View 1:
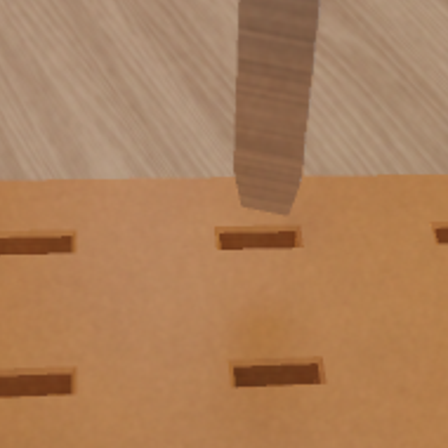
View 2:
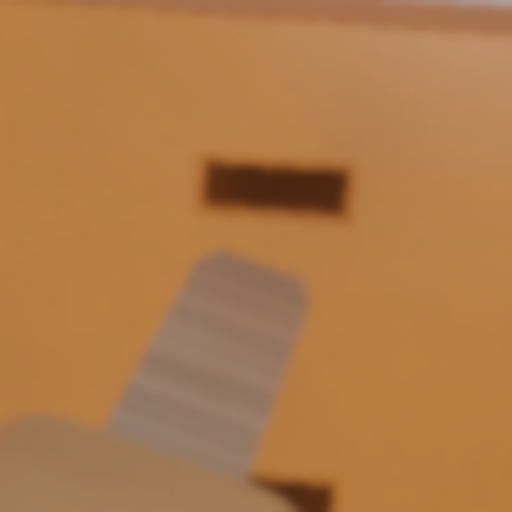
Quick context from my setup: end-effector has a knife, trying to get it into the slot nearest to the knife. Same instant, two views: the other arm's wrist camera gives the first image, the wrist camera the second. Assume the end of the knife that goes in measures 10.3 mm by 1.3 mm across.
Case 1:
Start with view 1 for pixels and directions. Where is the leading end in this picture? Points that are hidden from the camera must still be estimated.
[265, 210]
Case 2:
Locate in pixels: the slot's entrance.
[259, 237]
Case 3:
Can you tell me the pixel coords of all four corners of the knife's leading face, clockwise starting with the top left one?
[242, 203], [289, 213], [288, 216], [241, 206]
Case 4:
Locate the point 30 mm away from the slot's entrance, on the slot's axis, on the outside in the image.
[268, 86]
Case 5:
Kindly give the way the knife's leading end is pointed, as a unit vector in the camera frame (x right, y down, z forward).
[-0.10, 0.53, 0.85]
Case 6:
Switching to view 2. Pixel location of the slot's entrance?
[274, 189]
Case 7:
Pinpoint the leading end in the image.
[260, 267]
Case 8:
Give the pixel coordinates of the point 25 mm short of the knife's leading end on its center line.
[226, 342]
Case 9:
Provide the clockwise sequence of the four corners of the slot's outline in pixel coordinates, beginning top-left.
[203, 162], [347, 172], [345, 216], [201, 206]
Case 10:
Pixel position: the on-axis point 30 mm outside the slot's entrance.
[241, 233]
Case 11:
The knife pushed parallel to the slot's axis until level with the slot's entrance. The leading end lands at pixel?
[271, 249]
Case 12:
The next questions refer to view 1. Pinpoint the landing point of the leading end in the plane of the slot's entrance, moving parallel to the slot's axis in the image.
[262, 260]
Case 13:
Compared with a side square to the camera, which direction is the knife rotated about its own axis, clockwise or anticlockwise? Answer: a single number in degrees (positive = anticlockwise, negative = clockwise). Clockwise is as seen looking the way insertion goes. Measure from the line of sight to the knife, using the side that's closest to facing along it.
-9
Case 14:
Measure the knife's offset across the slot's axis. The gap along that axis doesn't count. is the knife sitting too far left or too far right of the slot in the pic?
too far right
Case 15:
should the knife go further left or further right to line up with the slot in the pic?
further left
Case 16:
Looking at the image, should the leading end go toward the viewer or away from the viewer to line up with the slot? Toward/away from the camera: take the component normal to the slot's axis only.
Away
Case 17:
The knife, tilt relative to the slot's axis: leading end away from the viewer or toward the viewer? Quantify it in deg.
5° away
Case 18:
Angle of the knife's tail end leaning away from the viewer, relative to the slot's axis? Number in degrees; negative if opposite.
-5
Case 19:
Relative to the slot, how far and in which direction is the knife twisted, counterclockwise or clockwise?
It's twisted 17° clockwise.
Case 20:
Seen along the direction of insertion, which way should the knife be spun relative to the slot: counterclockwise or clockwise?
It should be spun counterclockwise.
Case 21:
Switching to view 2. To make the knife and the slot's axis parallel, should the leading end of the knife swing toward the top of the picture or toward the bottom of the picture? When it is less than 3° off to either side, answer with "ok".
Down
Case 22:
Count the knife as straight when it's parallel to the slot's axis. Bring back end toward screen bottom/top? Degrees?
Toward screen top, 5°
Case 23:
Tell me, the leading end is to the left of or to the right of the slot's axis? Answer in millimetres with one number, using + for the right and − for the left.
-0.4
